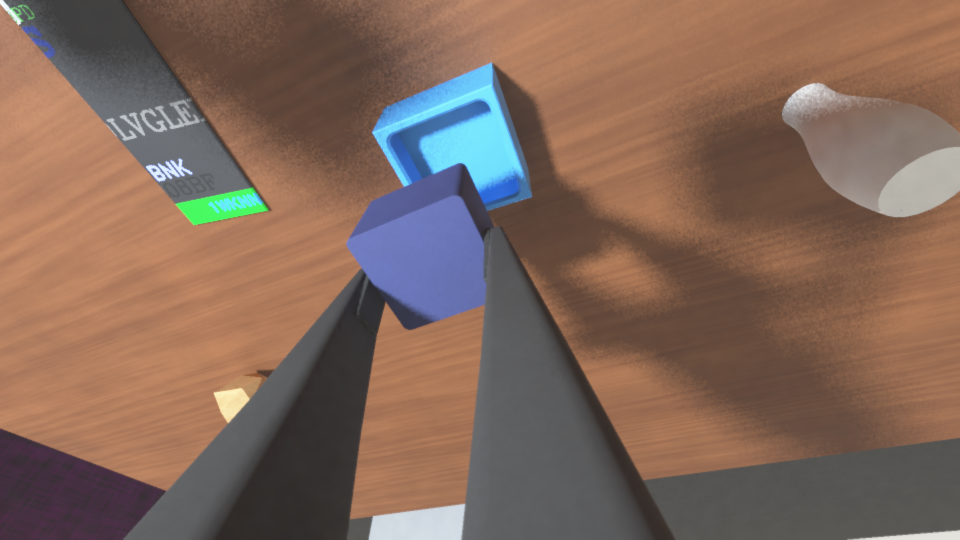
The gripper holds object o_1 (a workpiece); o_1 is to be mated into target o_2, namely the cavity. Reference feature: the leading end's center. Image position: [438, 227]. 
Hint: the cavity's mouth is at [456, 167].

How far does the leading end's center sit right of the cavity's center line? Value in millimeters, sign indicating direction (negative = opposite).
-2.6

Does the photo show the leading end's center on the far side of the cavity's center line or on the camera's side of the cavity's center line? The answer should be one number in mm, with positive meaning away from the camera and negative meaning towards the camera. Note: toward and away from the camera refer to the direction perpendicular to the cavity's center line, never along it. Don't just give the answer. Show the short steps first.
Leading end at [438, 227], cavity at [456, 167]
Gap along the axis ≈ 18.9 mm
Pushed straight in, it lands at [444, 191]
Its miss has a component of 26.1 px away from the camera
Scale that way ≈ 2.93 px/mm
Offset = 26.1 / 2.93 = 8.9 mm
Final answer: 8.9

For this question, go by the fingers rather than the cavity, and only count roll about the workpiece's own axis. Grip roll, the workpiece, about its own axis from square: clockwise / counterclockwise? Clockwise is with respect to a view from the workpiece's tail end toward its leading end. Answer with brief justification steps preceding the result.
Across its leading end, its midline runs from [394, 245] to [486, 208]
Square in the fingers, that would run from [393, 244] to [487, 210]
So it's rolled about 3° counterclockwise
Final answer: counterclockwise

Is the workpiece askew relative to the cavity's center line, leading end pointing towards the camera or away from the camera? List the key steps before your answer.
Leading end at [438, 227]
20 mm back along its center line: [431, 265]
If it were straight, that would be at [431, 277]
The difference has a component of 11.0 px towards the camera
At about 3.08 px/mm, that's 11.0 / 3.08 = 3.6 mm
Its tail end leans asin(3.6 / 20) = 10° that way, so its leading end points away from the camera
Final answer: away

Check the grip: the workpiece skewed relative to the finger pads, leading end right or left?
left

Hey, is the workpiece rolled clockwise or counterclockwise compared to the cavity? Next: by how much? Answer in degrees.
counterclockwise, 2°

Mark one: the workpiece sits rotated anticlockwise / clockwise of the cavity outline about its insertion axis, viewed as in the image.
anticlockwise
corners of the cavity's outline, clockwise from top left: [385, 138], [486, 98], [521, 193], [433, 221]
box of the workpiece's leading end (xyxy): [367, 160, 505, 283]
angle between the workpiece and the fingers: 10°
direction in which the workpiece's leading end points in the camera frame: [0.00, -0.55, 0.84]
